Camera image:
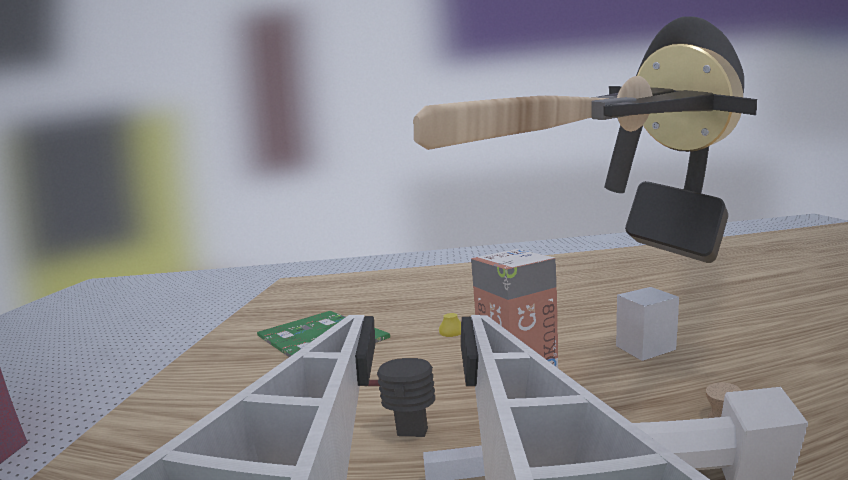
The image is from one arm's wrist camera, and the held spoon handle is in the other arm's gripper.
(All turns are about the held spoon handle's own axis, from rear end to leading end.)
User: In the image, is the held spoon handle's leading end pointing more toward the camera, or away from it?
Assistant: toward

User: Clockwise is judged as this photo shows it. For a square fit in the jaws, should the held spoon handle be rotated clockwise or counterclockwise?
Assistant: counterclockwise

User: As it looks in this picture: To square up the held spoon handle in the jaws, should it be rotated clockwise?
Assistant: no
